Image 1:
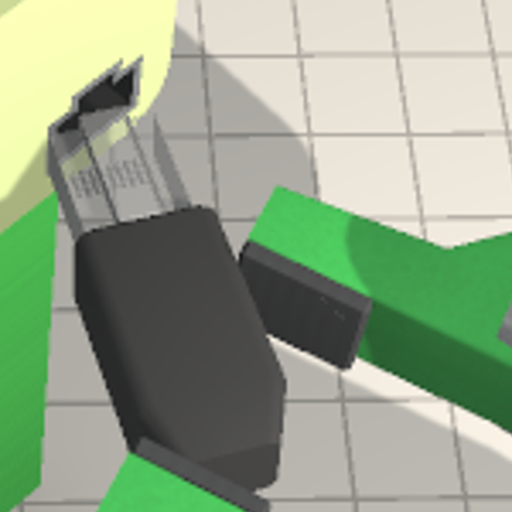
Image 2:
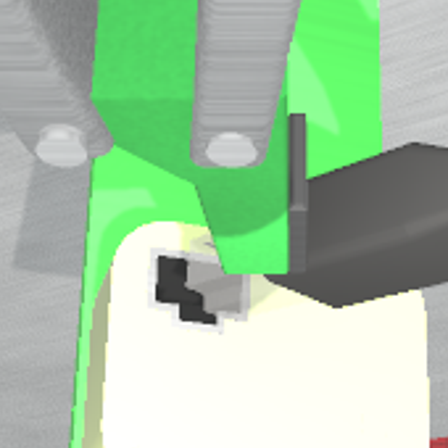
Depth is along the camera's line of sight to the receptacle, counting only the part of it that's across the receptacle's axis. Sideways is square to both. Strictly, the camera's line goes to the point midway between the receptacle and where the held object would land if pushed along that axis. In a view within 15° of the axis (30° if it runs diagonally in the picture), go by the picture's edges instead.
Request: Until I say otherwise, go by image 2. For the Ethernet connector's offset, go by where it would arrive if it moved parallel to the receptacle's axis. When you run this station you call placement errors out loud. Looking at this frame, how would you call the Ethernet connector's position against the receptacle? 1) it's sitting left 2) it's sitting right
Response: 2
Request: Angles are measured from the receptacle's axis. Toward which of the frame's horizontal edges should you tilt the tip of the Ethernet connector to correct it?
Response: Toward the bottom edge
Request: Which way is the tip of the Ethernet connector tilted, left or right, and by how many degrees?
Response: Left, 28 degrees
